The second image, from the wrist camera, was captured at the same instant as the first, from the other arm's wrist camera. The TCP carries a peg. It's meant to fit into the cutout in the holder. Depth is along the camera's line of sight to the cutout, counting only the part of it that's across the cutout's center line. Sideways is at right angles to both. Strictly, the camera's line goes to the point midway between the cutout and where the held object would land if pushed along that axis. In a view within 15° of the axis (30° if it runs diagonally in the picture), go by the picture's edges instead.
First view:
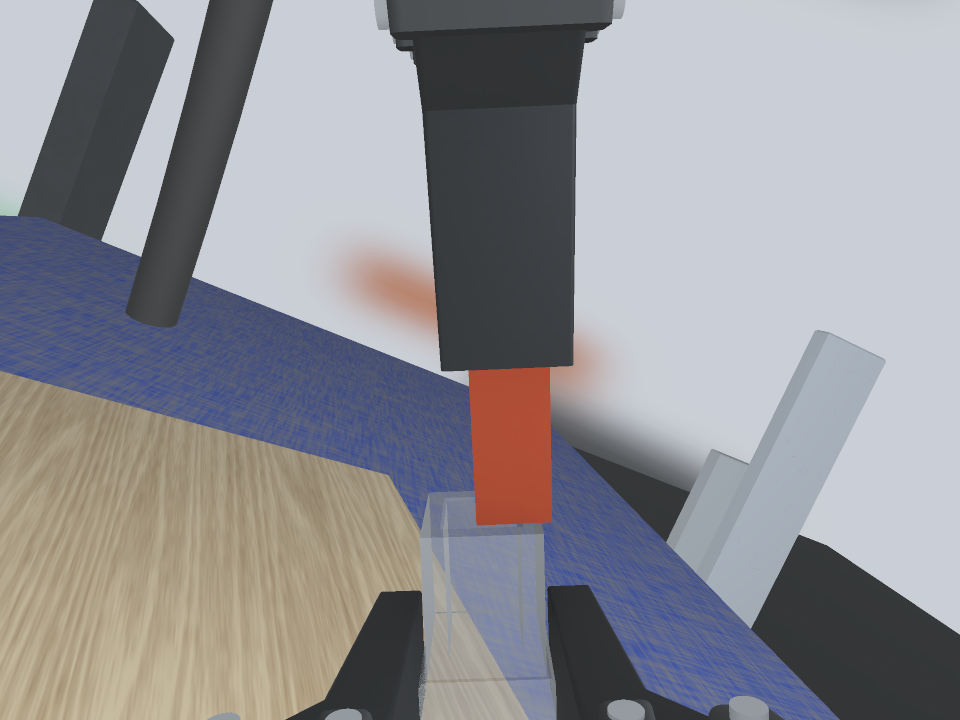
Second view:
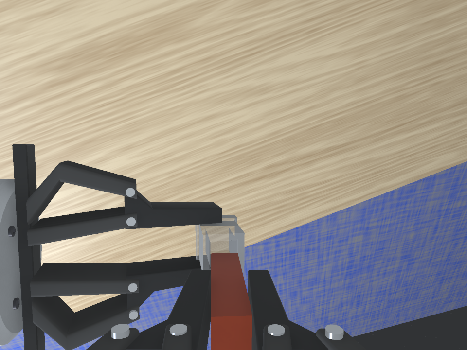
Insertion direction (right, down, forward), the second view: [-0.18, -0.09, 0.98]

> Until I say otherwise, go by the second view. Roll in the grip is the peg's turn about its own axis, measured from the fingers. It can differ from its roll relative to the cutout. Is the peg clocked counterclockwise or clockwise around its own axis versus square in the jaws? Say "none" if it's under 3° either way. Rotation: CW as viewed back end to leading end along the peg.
none
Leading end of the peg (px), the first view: [512, 505]

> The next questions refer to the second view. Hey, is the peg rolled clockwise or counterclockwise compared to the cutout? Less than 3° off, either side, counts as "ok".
ok
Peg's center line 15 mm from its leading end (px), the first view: [509, 432]
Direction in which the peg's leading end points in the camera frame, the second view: [-0.07, -0.08, 0.99]
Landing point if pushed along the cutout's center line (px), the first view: [512, 509]
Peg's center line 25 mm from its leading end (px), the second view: [226, 287]
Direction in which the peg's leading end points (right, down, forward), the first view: [0.04, 0.96, 0.28]
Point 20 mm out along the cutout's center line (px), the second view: [230, 269]

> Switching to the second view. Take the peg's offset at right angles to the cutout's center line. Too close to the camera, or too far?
Too far.
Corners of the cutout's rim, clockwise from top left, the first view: [446, 498], [516, 496], [520, 525], [442, 528]

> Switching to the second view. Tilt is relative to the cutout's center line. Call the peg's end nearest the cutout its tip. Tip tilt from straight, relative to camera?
3.0° away from the camera.
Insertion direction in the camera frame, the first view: [0.03, 0.99, 0.17]
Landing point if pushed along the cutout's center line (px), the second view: [224, 265]
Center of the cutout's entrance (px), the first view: [481, 511]
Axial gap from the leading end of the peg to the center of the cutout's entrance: 0.9 mm

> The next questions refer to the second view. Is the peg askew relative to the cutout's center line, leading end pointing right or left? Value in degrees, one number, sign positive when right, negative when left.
5.9

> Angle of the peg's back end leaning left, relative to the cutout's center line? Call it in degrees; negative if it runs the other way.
5.9
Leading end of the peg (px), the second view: [224, 266]
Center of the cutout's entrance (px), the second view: [223, 254]
